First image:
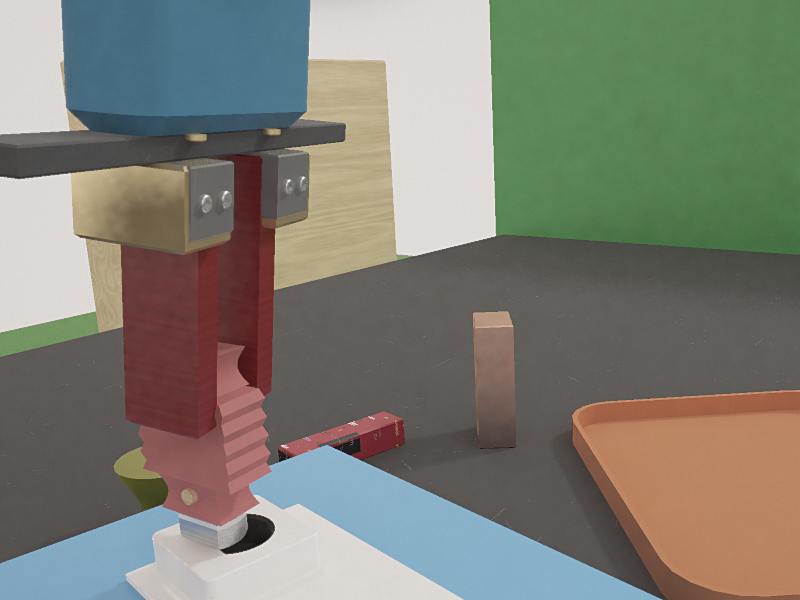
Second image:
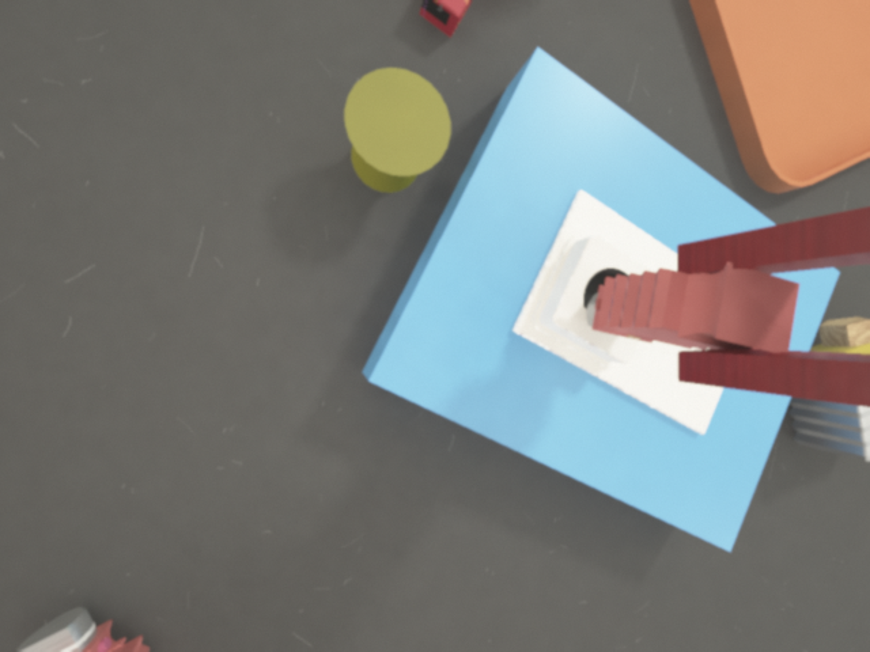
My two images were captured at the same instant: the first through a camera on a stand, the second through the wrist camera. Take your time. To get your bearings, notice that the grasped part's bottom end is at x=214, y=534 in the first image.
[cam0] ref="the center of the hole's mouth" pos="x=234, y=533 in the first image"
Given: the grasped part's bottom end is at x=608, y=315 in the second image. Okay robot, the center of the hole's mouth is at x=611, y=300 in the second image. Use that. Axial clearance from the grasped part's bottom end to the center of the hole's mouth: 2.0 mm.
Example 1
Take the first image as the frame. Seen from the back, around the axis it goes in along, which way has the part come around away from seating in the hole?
Counterclockwise
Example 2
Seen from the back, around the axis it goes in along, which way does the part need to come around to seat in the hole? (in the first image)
Clockwise
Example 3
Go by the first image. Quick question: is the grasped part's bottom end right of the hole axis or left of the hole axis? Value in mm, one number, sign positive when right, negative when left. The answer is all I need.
-6
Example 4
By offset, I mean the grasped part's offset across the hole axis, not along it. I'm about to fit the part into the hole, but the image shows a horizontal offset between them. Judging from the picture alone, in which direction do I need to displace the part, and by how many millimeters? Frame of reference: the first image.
Right, 6 mm.
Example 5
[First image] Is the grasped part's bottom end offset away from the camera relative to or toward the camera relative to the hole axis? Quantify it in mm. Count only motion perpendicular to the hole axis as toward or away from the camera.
Toward, 3 mm
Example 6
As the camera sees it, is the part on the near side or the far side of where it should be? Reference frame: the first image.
the near side
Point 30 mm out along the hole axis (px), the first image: x=223, y=438
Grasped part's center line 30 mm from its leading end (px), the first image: x=202, y=438
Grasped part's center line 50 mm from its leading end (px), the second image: x=736, y=310
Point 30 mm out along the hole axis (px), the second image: x=676, y=294
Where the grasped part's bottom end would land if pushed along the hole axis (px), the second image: x=605, y=315
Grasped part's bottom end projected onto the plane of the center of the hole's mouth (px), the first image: x=215, y=541
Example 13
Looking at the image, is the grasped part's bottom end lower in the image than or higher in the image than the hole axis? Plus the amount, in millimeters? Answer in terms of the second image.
Lower, 6 mm
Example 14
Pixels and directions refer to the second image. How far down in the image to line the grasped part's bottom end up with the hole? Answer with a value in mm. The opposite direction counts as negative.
-6
